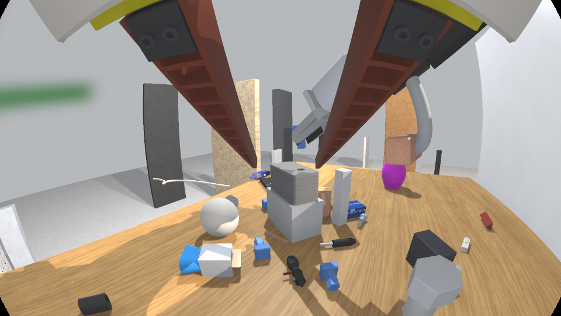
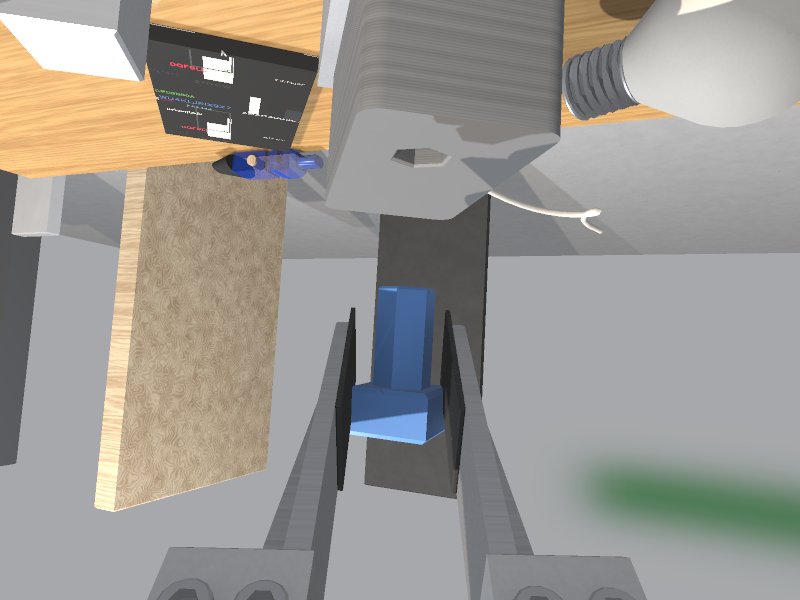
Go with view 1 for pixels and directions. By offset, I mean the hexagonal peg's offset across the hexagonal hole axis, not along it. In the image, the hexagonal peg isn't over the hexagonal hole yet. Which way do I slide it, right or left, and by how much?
Left, 1.7 mm

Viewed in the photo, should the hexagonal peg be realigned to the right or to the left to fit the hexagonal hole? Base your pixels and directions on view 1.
Left

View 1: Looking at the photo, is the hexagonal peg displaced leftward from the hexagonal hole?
No

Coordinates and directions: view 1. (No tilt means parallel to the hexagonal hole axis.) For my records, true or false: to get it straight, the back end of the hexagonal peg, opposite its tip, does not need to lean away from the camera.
True

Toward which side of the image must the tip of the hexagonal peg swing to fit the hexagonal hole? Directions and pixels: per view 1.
Left
